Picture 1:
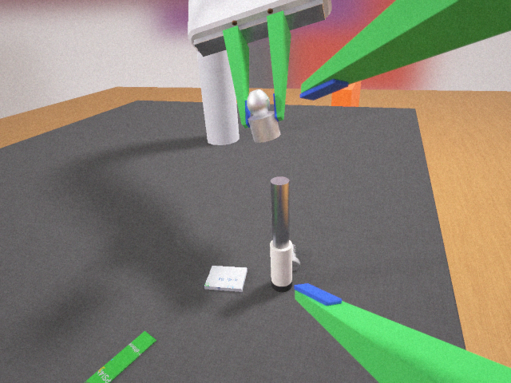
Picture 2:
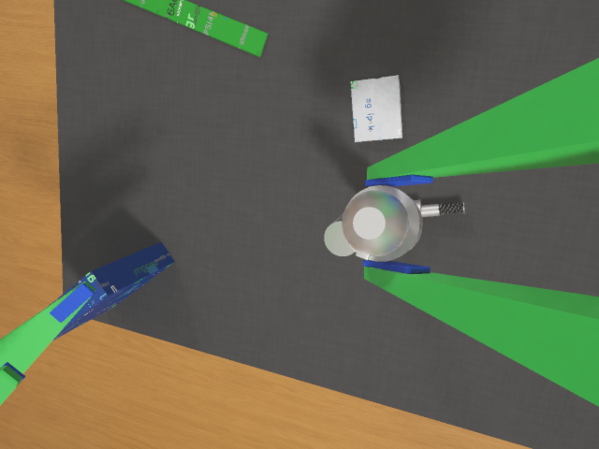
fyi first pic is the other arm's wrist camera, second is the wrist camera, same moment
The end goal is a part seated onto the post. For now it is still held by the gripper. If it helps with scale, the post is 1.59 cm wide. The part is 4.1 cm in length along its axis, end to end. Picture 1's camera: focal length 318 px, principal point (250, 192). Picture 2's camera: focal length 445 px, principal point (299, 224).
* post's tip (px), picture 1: (279, 180)
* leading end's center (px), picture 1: (267, 137)
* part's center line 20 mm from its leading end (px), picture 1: (261, 115)
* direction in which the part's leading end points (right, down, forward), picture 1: [0.27, 0.87, 0.42]
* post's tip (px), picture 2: (341, 238)
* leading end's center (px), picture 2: (388, 223)
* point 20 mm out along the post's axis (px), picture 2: (330, 251)
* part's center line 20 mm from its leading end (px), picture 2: (380, 223)
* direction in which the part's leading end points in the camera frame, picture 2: [0.31, 0.00, 0.95]
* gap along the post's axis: 29 mm
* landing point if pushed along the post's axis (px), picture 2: (397, 208)
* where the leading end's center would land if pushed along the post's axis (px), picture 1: (268, 168)
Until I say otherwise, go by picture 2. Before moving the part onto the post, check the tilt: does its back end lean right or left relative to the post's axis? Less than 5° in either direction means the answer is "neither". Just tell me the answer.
neither
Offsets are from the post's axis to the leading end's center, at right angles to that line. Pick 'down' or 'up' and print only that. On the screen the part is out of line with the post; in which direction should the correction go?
down
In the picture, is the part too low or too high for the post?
It's too high in the picture.
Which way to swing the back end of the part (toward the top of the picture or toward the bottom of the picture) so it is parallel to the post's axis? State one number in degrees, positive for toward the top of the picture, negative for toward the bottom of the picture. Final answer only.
-12
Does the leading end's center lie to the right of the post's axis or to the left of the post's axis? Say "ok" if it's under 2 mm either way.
right
